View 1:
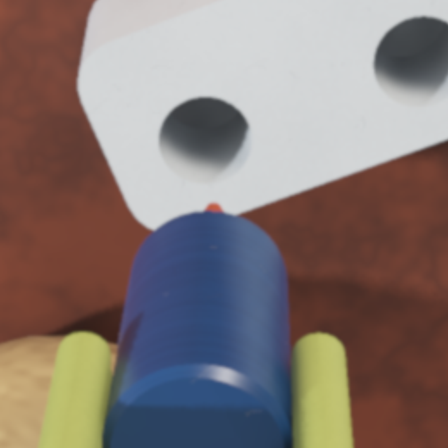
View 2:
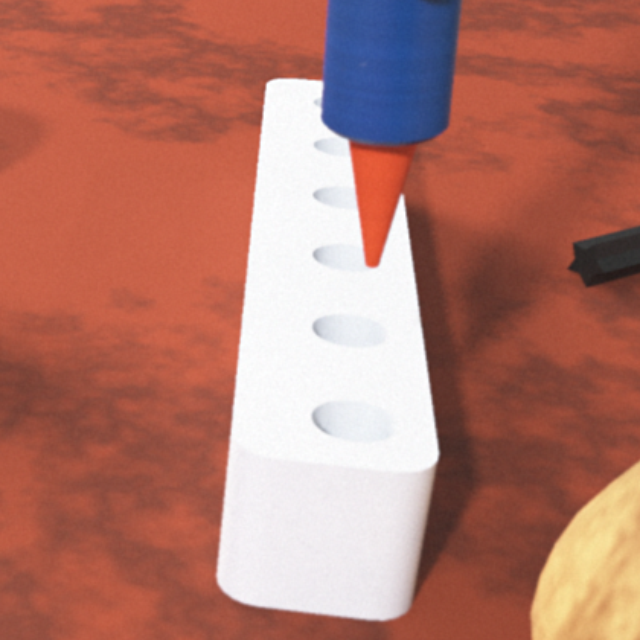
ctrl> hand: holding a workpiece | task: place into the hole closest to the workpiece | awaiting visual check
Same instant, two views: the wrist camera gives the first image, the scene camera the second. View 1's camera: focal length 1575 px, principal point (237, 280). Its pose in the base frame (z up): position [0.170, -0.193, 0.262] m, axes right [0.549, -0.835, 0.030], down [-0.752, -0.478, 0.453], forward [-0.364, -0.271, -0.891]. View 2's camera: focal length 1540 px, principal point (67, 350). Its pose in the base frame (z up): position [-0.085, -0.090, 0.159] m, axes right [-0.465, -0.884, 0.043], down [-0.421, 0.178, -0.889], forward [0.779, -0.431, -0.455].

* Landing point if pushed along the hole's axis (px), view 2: (350, 417)
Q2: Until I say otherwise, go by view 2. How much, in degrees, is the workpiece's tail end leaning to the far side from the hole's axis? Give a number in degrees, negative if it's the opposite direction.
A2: -2
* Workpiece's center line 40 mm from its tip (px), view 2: (392, 26)
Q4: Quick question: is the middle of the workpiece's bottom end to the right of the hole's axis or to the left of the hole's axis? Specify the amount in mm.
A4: Left, 0.7 mm
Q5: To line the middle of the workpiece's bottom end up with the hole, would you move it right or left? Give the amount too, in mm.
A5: Right, 0.7 mm
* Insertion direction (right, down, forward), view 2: [-0.04, 0.89, 0.46]
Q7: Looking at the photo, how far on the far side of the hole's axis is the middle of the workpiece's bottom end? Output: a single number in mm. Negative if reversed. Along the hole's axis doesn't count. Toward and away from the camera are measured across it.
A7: 1.1
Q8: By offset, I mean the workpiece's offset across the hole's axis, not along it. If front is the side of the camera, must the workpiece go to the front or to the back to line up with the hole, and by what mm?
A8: To the front, 1.1 mm.
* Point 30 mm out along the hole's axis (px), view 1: (207, 220)
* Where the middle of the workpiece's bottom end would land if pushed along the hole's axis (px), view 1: (210, 134)
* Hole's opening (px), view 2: (353, 420)
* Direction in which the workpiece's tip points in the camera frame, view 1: [0.01, -0.41, 0.91]
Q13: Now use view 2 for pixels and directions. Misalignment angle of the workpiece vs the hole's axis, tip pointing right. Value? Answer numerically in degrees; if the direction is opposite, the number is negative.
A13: 3
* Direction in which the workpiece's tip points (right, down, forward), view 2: [0.02, 0.88, 0.47]
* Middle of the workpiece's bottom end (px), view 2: (372, 265)
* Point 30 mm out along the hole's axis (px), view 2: (377, 261)
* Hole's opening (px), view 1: (205, 140)
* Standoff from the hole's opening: 28.7 mm
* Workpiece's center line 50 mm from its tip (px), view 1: (202, 375)
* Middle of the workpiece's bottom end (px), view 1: (213, 209)
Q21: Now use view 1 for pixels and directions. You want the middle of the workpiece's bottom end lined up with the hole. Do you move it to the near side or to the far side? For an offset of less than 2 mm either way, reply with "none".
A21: none
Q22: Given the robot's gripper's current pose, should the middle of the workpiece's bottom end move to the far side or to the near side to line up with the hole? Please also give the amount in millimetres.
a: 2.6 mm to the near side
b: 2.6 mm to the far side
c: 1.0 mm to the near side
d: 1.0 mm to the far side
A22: d
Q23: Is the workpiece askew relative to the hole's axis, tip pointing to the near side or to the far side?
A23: Far side
